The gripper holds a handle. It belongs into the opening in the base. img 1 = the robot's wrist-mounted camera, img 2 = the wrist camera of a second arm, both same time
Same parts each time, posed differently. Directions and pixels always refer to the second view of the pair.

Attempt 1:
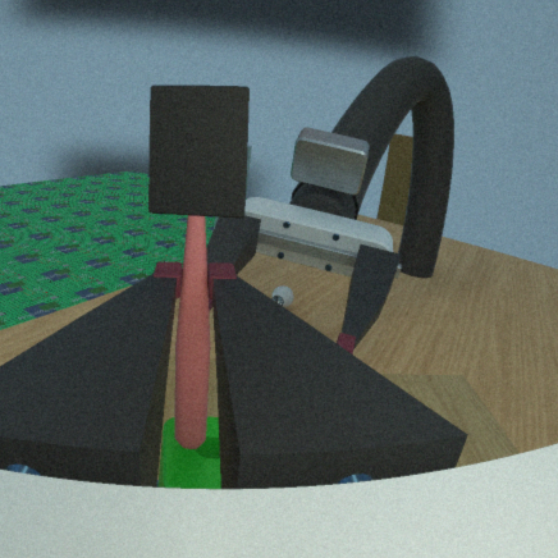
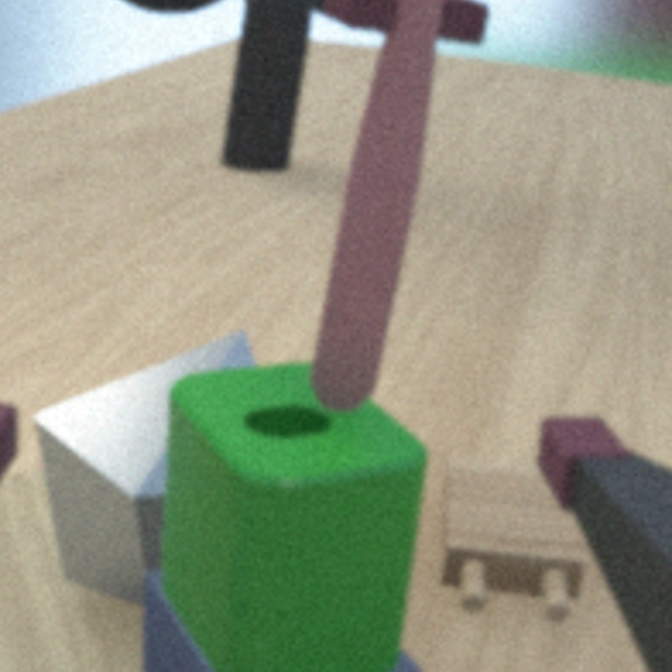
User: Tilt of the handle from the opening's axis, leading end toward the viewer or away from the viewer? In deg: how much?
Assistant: away, 1°

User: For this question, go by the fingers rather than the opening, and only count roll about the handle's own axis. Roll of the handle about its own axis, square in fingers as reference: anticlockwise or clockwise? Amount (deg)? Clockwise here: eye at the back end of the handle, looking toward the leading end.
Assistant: clockwise, 9°

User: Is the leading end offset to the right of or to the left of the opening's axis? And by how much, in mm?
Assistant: right, 8.4 mm
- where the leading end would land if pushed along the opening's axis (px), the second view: (337,413)

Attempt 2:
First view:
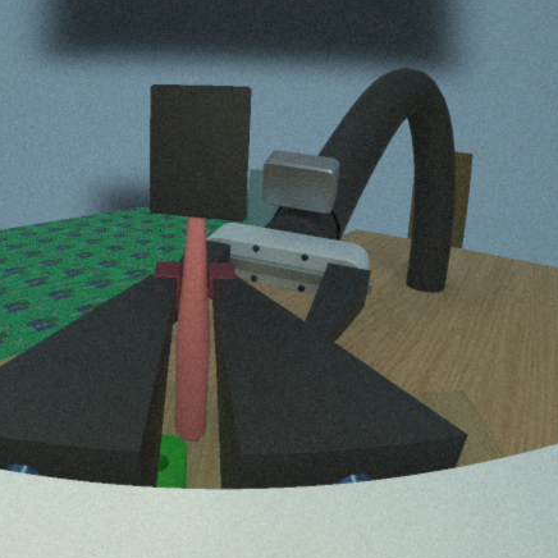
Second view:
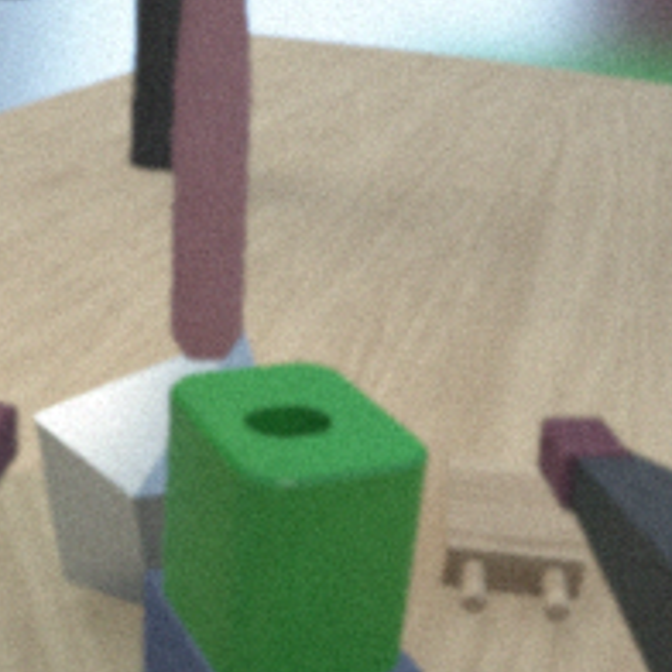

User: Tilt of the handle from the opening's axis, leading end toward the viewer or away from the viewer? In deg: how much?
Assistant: toward, 3°

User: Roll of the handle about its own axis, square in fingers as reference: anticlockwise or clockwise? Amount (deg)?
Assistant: clockwise, 15°

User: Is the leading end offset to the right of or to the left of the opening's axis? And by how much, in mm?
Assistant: left, 14.5 mm
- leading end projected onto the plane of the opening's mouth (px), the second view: (201,433)

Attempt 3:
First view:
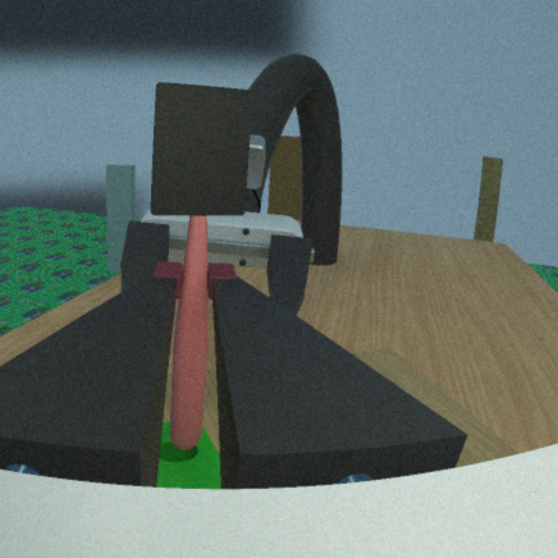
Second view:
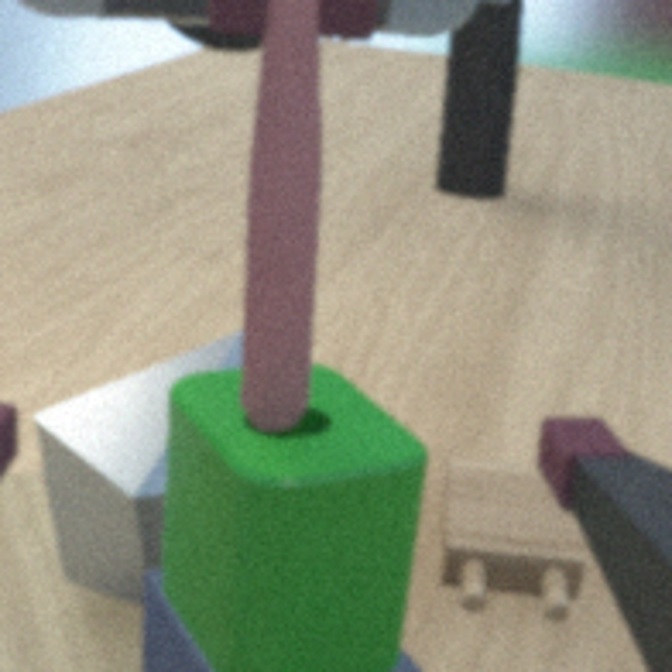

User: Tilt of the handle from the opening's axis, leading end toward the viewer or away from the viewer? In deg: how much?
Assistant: away, 1°

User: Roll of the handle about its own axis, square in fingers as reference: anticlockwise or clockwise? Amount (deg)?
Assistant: anticlockwise, 16°

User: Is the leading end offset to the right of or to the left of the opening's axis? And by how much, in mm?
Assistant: left, 2.5 mm
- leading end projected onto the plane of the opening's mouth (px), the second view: (273,427)

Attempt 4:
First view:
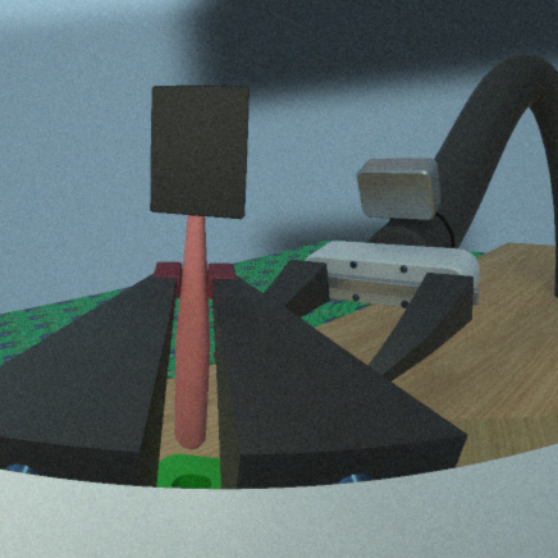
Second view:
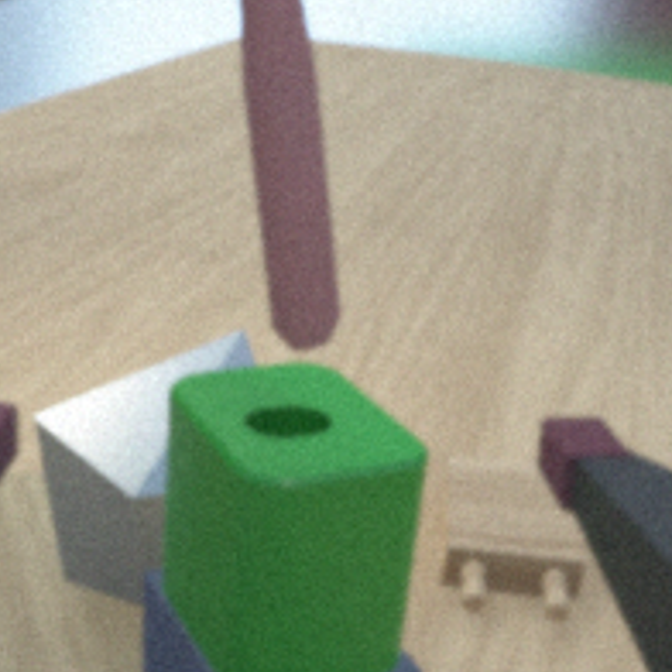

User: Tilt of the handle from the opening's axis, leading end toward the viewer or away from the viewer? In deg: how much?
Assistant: away, 2°

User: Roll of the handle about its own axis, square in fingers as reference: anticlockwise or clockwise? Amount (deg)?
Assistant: clockwise, 16°

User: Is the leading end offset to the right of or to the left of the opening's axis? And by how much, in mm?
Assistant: right, 2.3 mm
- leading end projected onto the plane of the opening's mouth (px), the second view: (301,432)

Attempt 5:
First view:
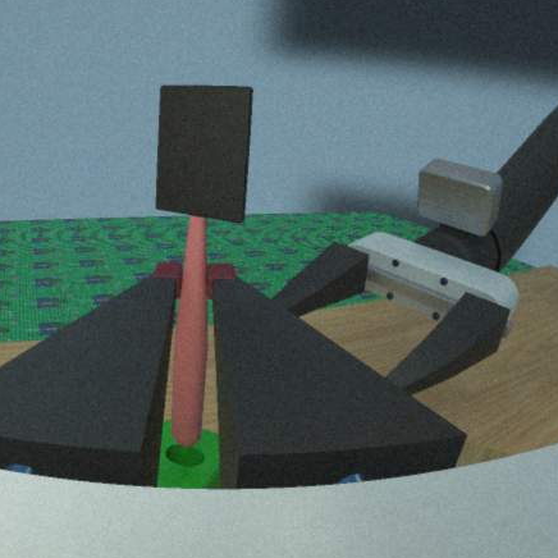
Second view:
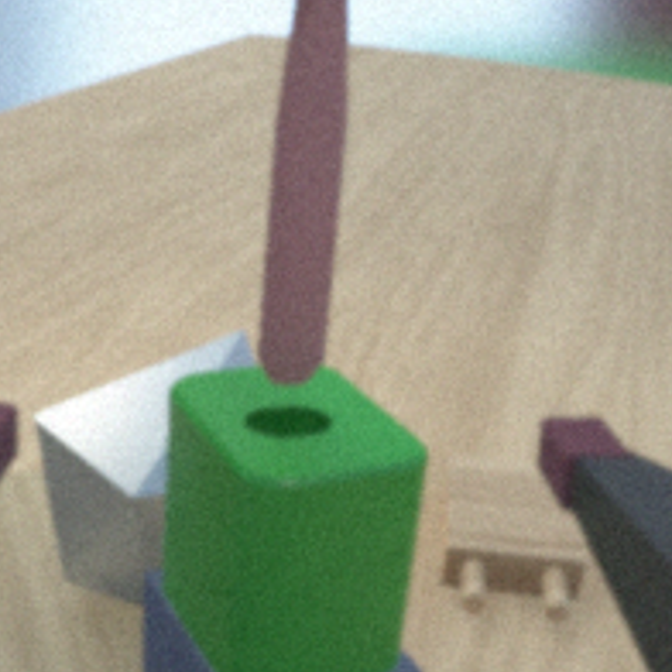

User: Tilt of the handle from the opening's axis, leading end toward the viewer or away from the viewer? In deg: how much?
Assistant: 0°

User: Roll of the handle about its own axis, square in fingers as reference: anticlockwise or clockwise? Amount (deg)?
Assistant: clockwise, 28°

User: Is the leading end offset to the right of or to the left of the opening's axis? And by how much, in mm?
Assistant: left, 0.5 mm
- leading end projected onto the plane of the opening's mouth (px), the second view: (285,419)

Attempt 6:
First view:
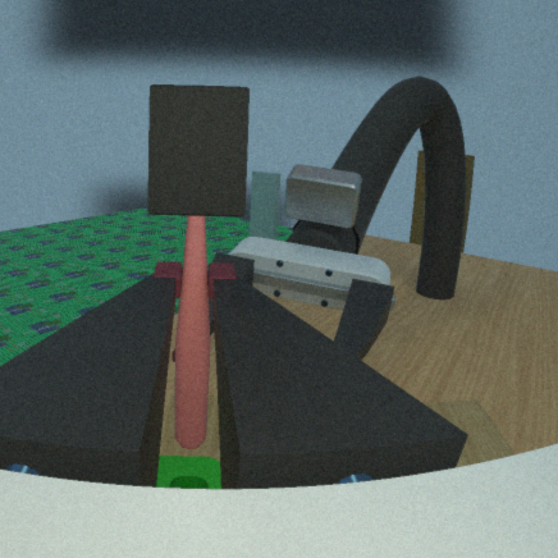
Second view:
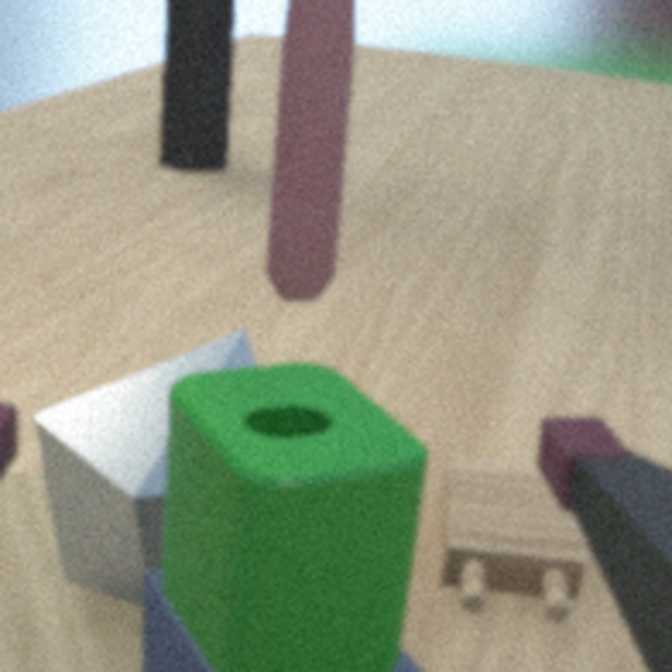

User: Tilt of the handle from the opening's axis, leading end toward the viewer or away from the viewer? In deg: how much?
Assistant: 0°

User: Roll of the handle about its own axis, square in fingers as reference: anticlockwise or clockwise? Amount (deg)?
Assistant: 0°

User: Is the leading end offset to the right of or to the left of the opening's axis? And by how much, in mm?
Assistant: 0.0 mm
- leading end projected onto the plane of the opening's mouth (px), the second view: (288,421)
